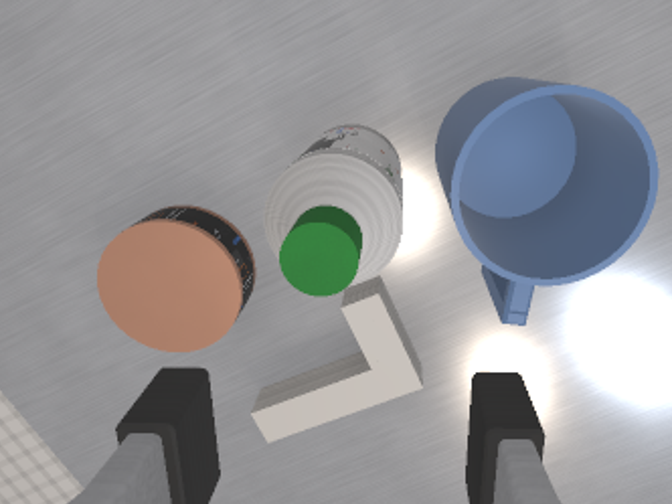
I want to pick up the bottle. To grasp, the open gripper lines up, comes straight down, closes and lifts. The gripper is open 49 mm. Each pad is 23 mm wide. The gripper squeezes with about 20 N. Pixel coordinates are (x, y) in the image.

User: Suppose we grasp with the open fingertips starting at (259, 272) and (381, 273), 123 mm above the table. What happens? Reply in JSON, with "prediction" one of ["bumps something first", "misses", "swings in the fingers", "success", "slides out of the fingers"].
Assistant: {"prediction": "success"}
